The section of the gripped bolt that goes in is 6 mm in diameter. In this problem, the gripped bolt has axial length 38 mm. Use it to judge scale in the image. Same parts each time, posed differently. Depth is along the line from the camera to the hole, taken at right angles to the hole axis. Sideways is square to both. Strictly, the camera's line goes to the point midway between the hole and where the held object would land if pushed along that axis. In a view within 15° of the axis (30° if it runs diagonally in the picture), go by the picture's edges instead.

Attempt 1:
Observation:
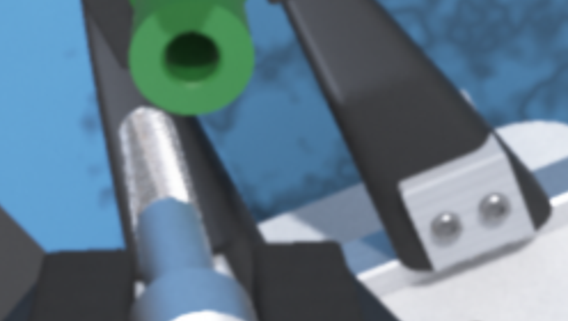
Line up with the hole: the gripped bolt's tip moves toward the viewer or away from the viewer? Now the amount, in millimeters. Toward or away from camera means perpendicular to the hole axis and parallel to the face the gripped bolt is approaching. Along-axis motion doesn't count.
toward, 3.8 mm
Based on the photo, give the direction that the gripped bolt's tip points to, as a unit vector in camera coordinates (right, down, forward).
[-0.16, -0.32, 0.93]

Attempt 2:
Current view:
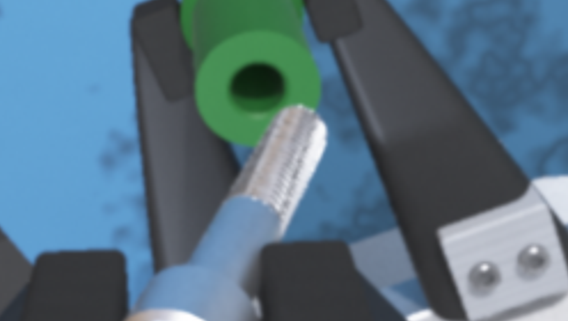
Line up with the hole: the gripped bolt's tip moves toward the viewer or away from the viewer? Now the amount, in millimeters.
toward, 1.3 mm
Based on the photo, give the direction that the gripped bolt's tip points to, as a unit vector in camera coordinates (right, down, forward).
[0.31, -0.32, 0.89]

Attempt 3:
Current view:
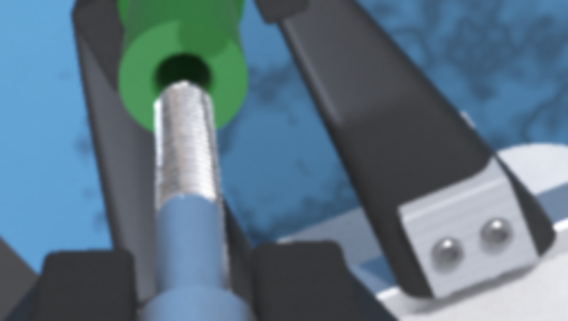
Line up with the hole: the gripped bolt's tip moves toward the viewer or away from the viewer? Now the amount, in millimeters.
0.0 mm
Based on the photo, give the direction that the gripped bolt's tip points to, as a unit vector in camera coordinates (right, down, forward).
[-0.05, -0.43, 0.90]

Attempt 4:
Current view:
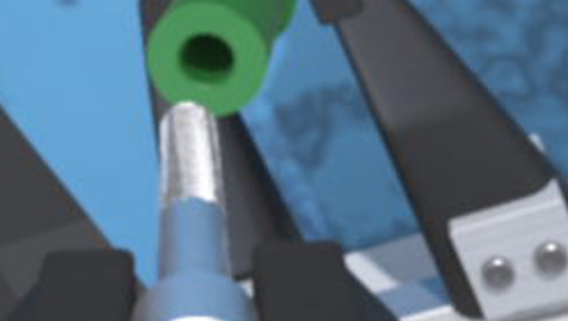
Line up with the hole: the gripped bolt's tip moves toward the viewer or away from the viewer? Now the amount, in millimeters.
toward, 2.4 mm
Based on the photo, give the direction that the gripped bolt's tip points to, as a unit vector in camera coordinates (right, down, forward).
[-0.04, -0.34, 0.94]

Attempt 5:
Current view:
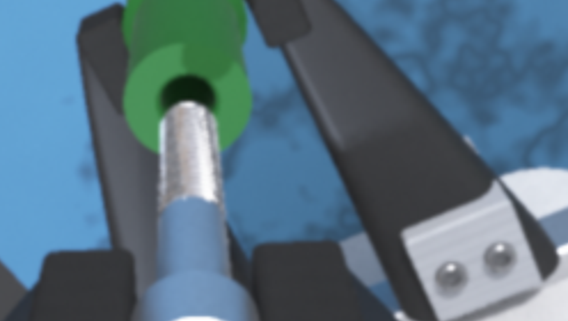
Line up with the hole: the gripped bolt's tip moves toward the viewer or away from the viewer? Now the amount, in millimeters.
0.0 mm
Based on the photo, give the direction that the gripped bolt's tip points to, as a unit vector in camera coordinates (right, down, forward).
[-0.04, -0.34, 0.94]

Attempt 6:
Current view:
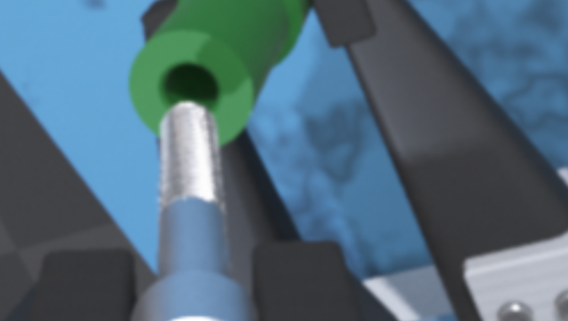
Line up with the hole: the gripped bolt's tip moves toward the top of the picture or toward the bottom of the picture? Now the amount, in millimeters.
up, 1.7 mm
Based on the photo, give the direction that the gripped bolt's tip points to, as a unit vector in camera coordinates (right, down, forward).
[-0.04, -0.34, 0.94]

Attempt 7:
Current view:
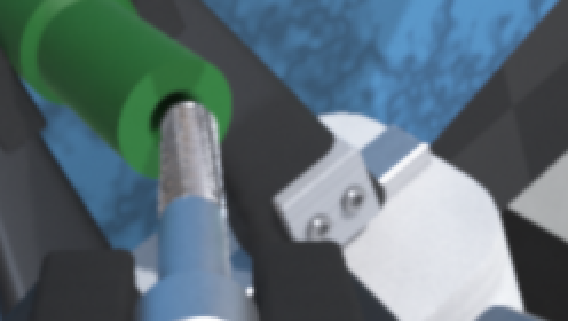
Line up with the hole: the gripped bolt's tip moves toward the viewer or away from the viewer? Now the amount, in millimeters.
away, 1.5 mm
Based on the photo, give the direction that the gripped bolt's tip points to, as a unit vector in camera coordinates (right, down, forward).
[-0.04, -0.34, 0.94]

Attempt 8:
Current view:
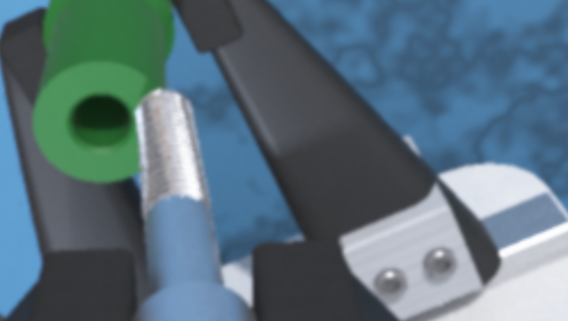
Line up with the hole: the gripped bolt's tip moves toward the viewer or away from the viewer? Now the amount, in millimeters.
away, 1.9 mm
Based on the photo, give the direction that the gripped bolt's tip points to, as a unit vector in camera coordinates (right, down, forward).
[-0.11, -0.40, 0.91]
